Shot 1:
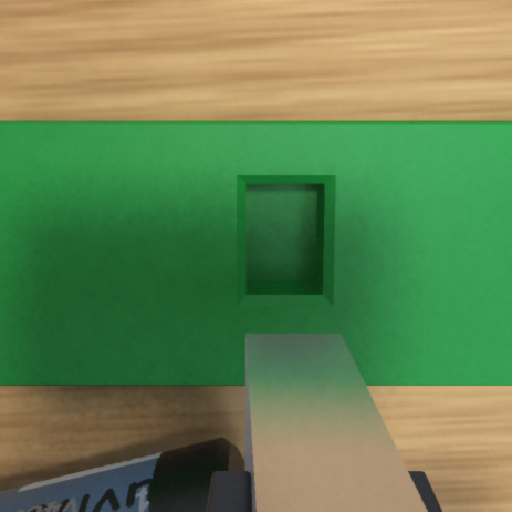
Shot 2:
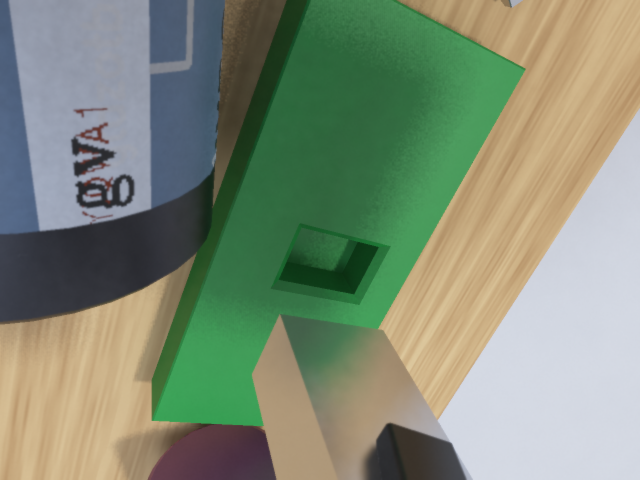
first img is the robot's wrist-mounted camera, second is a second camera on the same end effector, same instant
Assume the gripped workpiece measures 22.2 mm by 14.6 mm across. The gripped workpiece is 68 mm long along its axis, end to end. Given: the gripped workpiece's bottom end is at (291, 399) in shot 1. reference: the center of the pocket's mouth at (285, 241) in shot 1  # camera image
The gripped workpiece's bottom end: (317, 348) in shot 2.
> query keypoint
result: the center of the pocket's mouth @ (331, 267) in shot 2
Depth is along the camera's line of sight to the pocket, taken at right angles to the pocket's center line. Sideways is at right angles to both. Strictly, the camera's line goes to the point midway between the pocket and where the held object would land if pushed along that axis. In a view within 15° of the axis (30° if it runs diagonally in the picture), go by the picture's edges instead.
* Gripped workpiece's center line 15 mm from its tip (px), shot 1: (302, 450)
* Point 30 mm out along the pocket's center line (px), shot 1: (300, 279)
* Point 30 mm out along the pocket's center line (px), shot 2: (372, 341)
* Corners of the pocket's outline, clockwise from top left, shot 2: (303, 231), (381, 250), (356, 298), (280, 284)
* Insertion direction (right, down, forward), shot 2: [-0.28, -0.50, 0.82]
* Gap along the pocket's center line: 3.74 cm
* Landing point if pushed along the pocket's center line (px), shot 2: (276, 248)
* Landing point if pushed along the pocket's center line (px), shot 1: (275, 320)

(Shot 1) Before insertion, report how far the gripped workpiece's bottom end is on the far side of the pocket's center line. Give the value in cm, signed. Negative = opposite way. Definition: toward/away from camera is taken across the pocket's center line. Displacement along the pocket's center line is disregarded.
1.60

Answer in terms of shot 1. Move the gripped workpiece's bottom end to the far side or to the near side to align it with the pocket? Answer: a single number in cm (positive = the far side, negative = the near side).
-1.60

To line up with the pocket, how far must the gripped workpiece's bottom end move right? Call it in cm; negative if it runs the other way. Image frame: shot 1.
0.66

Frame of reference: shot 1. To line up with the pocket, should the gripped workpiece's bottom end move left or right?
Right

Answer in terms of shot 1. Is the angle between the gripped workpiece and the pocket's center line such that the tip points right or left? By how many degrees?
Left, 0.1°

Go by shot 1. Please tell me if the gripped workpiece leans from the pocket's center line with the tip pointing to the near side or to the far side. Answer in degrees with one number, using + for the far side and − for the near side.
0.3
